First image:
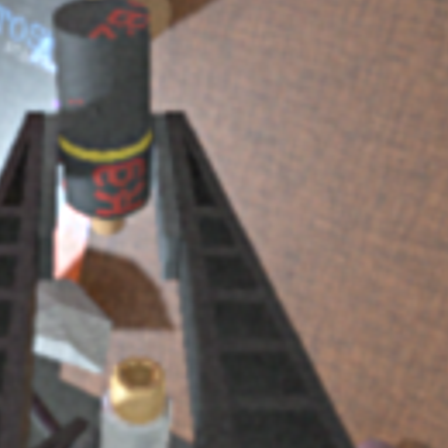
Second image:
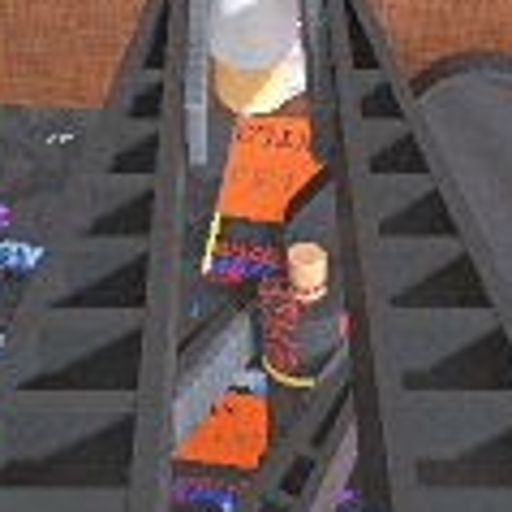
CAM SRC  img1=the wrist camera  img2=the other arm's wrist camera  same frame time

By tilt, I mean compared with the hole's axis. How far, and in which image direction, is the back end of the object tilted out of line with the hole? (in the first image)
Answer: 4° to the left
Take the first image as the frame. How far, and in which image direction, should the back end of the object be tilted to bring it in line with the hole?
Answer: 4° to the right
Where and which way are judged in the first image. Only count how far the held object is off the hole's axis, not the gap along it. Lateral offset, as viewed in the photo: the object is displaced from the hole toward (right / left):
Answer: Left
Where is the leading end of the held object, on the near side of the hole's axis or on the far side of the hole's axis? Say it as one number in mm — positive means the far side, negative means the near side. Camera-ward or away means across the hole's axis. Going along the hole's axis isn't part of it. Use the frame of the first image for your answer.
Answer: 5
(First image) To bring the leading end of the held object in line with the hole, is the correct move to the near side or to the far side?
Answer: near side
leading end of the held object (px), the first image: (108, 225)
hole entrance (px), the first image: (139, 373)
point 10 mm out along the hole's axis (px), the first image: (142, 331)
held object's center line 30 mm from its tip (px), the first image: (102, 61)
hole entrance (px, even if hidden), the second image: (252, 96)
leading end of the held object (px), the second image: (305, 253)
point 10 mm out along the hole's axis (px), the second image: (250, 158)
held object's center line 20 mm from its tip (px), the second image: (308, 360)
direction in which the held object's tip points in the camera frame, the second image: [-0.05, -0.90, -0.44]
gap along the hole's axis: 28 mm
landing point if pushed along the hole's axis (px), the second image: (313, 90)
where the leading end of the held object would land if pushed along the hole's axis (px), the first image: (102, 349)
